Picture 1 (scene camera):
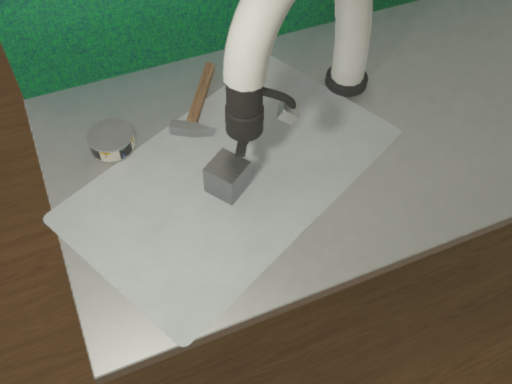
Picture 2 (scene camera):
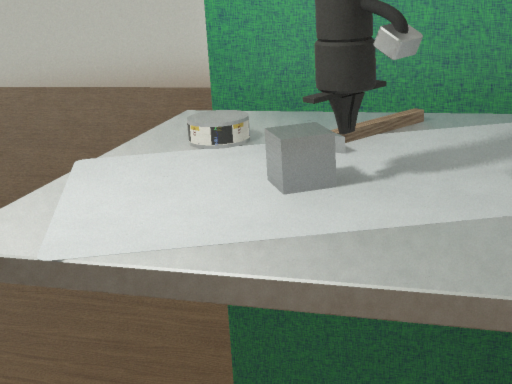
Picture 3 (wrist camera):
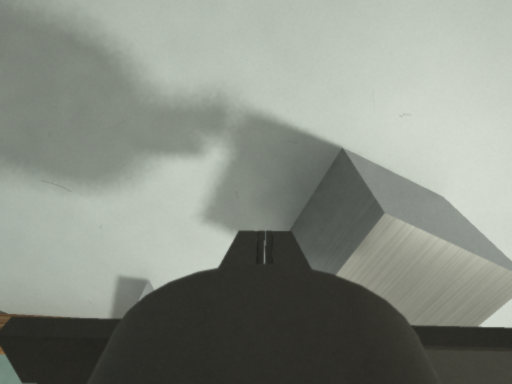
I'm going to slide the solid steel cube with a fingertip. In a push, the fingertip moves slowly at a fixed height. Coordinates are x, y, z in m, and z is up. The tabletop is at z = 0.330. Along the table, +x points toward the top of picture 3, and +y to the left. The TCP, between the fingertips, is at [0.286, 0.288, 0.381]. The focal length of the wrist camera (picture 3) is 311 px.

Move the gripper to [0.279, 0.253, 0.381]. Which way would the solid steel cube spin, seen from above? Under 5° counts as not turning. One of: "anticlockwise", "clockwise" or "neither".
clockwise

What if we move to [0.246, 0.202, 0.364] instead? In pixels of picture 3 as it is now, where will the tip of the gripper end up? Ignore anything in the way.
[447, 288]

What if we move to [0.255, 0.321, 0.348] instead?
[198, 247]

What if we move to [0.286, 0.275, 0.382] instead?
[299, 238]
